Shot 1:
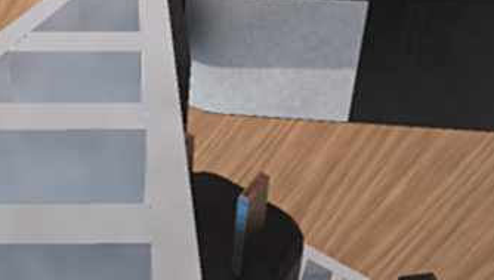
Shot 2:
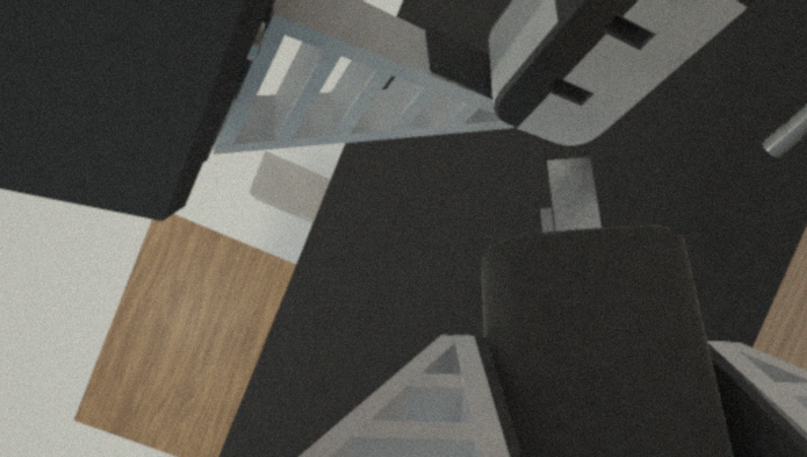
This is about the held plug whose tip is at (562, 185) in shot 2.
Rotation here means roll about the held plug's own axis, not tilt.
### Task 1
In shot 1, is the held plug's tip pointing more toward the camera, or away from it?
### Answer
toward
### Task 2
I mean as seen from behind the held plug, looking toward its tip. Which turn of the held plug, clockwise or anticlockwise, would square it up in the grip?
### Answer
clockwise
